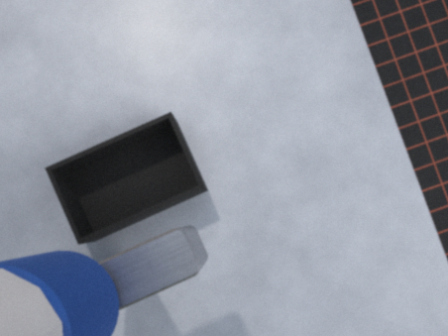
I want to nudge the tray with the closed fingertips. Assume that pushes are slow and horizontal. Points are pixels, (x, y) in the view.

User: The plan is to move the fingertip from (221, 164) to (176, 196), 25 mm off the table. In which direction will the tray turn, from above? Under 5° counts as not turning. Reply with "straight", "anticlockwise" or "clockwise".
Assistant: clockwise
